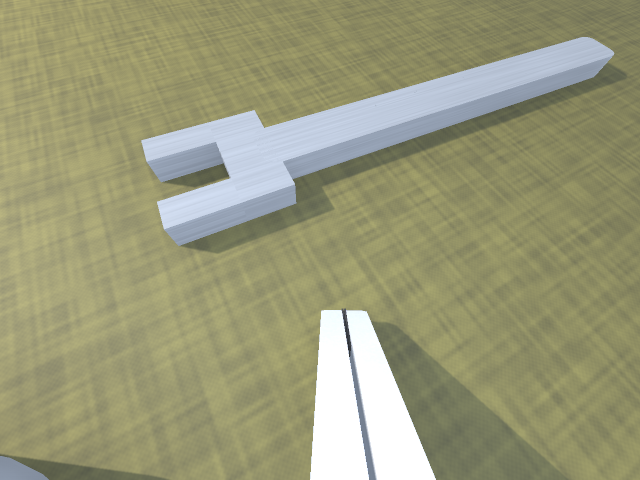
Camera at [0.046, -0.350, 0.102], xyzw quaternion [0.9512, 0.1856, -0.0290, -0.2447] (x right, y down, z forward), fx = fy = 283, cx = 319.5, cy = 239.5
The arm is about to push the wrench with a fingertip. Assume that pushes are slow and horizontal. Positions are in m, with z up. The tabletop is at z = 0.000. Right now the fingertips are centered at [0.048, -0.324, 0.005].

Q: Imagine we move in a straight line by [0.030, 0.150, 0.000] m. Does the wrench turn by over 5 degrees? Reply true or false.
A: true
